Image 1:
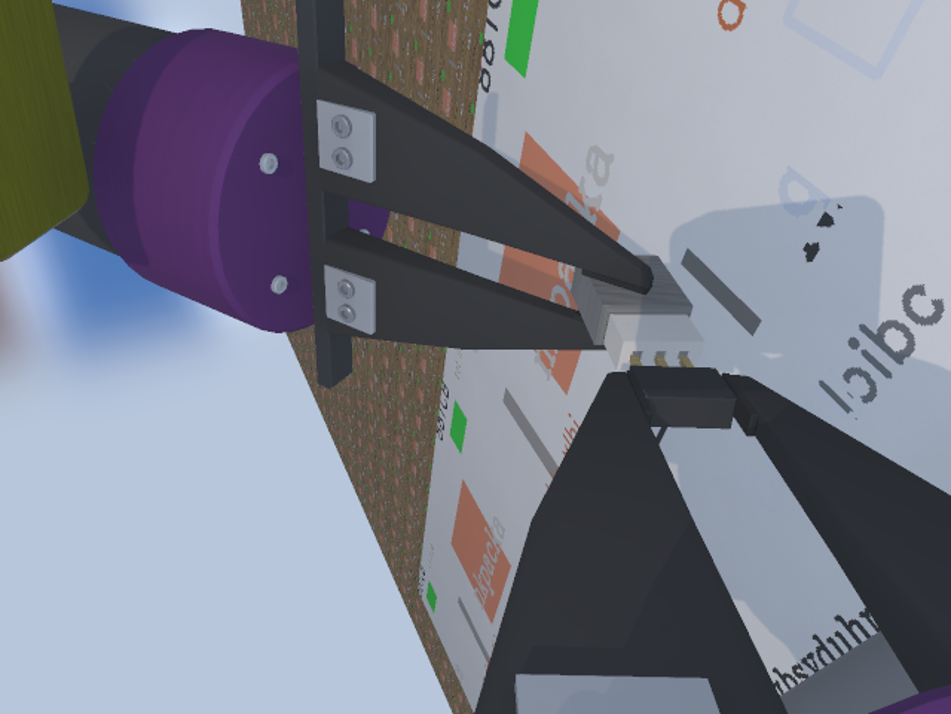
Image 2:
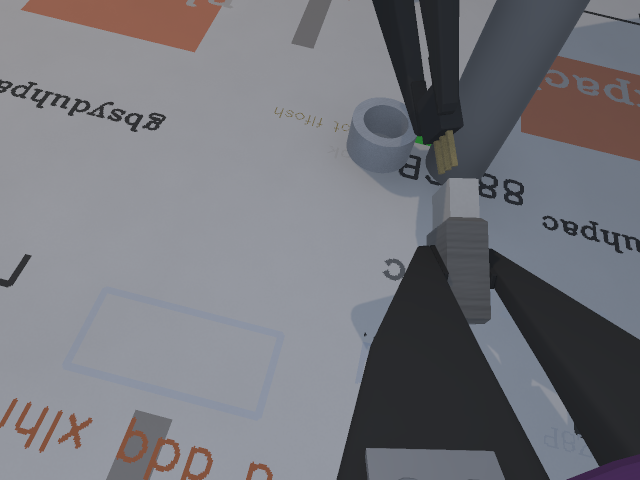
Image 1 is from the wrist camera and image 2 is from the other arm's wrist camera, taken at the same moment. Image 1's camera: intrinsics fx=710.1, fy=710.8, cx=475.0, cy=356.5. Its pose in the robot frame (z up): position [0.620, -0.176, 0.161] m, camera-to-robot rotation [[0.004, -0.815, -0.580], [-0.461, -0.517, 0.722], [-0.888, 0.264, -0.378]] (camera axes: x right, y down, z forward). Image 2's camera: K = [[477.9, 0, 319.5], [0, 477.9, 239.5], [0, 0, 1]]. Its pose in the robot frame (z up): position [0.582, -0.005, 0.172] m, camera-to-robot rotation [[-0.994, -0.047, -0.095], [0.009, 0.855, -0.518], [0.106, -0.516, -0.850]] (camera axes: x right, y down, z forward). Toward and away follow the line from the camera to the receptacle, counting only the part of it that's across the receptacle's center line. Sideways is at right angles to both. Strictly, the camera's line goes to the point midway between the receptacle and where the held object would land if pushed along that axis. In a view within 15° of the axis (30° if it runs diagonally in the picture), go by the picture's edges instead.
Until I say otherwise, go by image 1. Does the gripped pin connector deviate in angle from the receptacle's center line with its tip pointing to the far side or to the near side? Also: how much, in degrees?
Far side, 13°

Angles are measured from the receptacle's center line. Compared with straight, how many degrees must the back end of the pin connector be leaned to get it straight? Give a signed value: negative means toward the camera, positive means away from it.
+13°

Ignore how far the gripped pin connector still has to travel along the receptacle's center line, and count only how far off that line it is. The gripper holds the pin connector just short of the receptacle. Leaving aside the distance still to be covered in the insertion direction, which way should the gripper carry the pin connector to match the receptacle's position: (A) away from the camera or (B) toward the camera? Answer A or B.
A

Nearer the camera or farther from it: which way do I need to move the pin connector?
Farther from it.
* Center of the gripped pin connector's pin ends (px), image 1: (658, 359)
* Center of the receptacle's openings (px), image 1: (660, 356)
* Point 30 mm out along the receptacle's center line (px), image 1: (716, 454)
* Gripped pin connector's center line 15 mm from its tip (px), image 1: (677, 393)
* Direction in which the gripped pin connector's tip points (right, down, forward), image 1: [0.00, -0.42, 0.91]
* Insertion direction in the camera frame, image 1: [-0.12, -0.58, 0.81]
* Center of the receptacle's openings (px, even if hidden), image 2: (453, 188)
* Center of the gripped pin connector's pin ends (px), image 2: (447, 170)
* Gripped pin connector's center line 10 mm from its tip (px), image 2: (442, 134)
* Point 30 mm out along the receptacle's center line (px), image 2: (451, 88)
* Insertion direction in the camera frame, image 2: [-0.03, 0.98, -0.18]
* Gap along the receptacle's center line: 4.3 mm
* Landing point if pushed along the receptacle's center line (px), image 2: (448, 185)
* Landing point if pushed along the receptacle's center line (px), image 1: (651, 347)

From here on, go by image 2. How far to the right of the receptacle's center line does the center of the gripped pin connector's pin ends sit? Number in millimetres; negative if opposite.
-1.5

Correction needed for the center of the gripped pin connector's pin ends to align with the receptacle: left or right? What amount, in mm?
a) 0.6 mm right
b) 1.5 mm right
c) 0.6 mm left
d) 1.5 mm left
b

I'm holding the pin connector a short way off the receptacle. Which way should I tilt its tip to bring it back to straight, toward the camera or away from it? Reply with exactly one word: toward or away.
toward
